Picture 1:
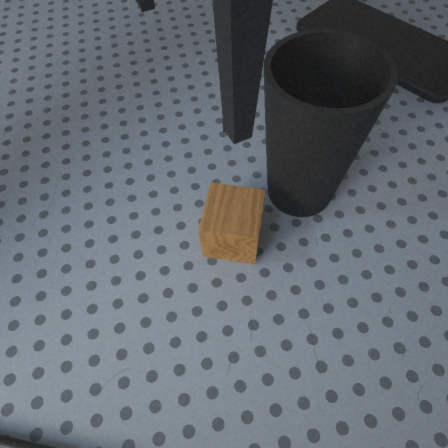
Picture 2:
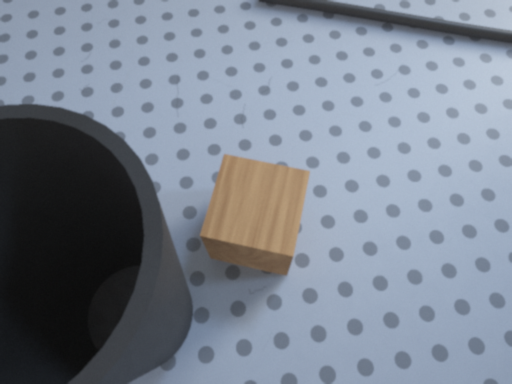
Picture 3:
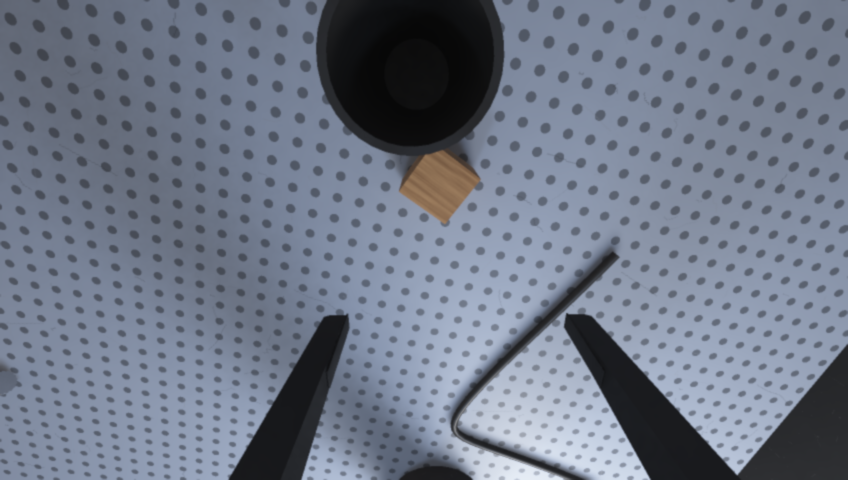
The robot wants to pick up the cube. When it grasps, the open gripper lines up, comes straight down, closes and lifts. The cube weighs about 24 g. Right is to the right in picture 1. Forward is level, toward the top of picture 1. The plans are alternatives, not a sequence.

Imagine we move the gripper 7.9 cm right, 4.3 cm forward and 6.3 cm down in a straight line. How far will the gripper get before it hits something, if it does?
About 7.0 cm

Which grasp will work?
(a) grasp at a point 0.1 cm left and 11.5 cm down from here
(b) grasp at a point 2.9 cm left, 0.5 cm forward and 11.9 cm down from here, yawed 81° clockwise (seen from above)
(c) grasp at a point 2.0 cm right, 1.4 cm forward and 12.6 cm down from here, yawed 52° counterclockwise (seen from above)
(c)

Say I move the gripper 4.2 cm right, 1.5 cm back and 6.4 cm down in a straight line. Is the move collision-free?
Yes
